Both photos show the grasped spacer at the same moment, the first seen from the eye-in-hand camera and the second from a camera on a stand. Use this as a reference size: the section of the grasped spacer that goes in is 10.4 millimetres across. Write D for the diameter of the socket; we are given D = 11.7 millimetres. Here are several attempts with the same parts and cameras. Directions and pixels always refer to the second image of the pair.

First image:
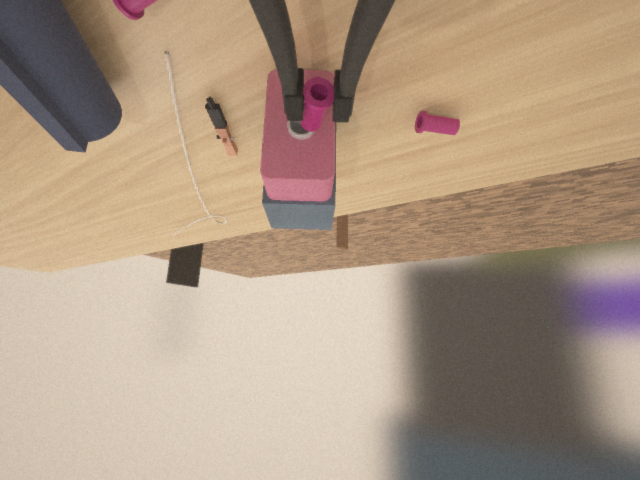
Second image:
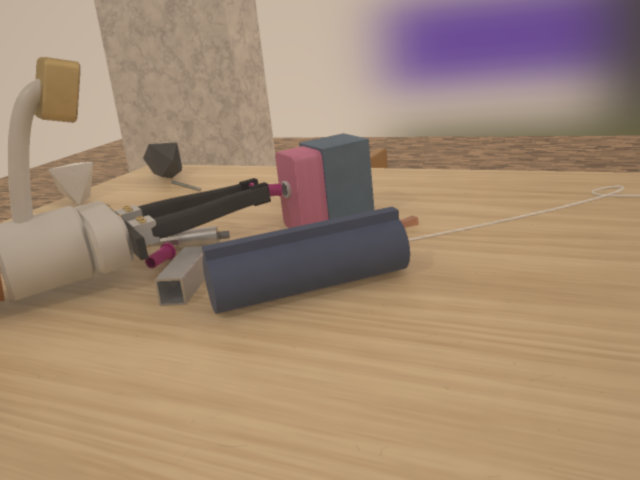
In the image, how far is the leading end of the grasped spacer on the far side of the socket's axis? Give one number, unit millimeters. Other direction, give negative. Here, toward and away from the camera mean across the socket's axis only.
+5

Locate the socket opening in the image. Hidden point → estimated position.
(284, 189)

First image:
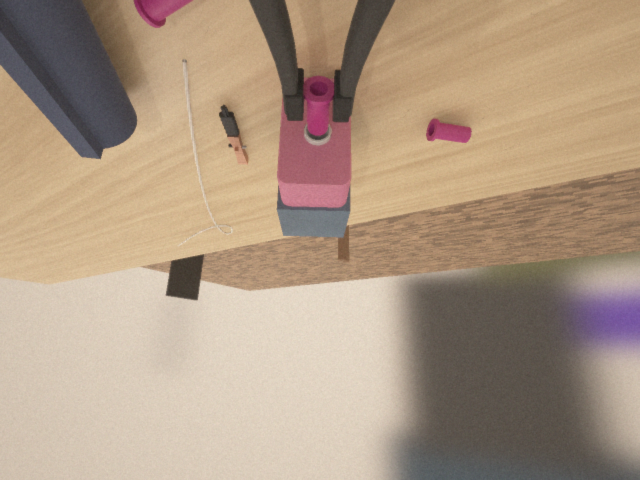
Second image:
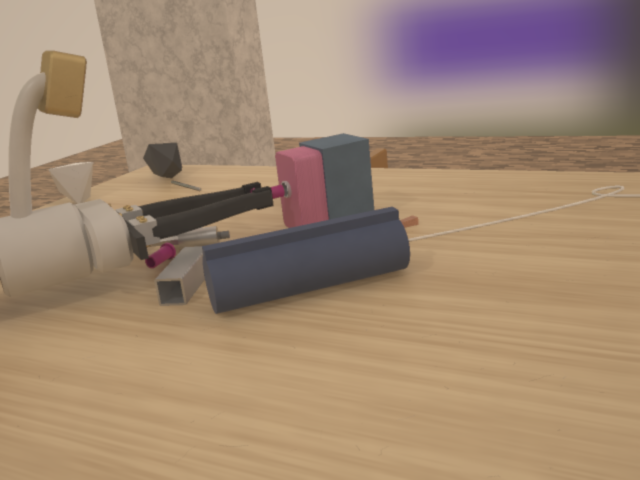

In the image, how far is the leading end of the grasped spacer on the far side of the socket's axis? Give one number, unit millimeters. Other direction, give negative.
0

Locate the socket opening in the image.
(284, 189)

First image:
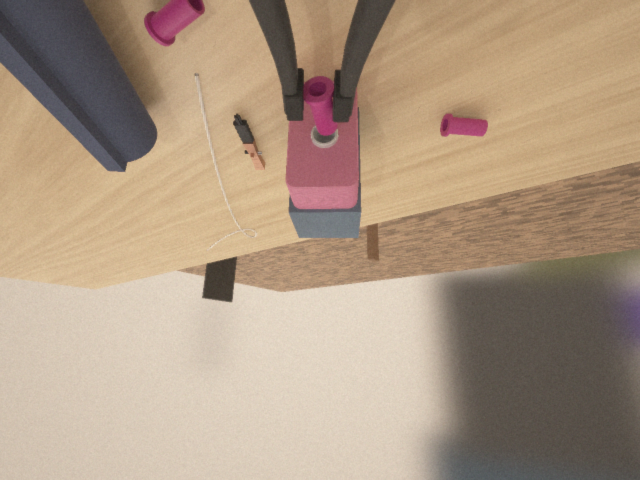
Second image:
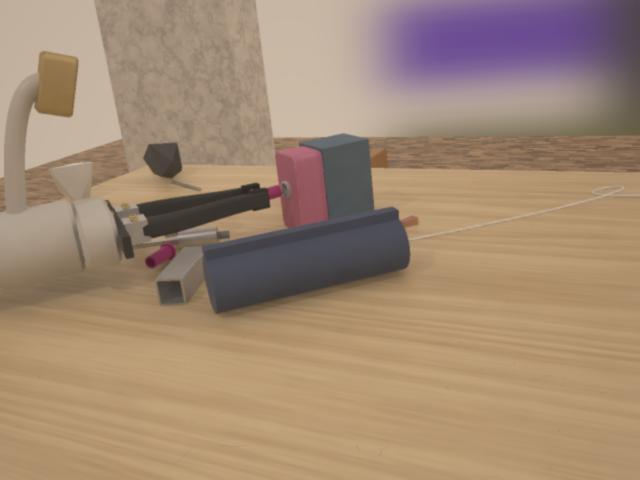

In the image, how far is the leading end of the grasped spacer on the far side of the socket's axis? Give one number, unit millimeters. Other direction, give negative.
+2

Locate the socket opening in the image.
(284, 189)

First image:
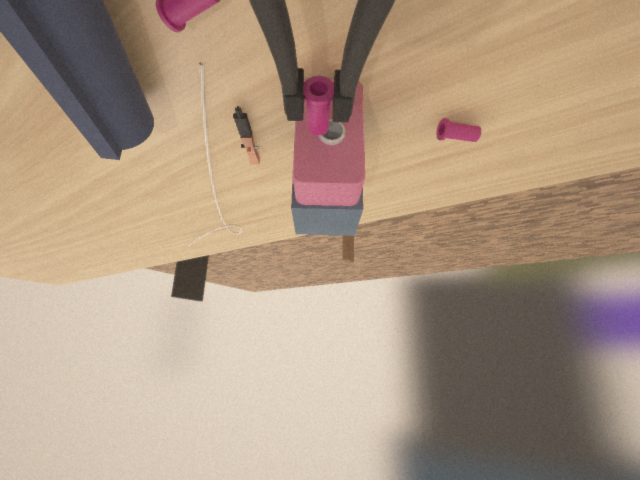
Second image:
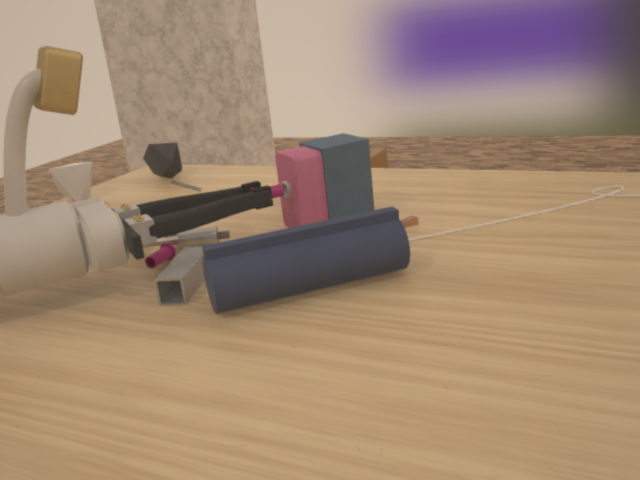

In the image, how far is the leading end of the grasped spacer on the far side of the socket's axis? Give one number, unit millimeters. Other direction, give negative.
-7

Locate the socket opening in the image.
(284, 189)

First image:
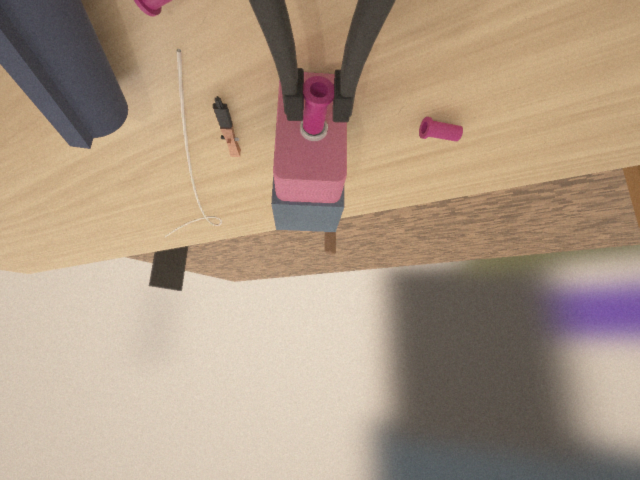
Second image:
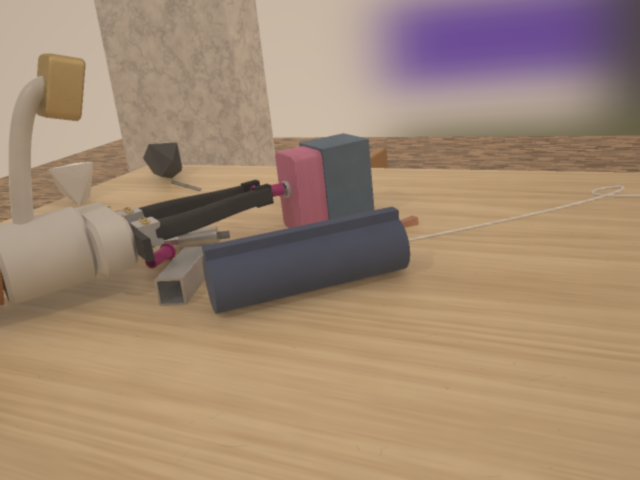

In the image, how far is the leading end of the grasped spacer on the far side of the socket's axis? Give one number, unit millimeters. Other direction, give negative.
-1

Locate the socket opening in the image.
(284, 189)
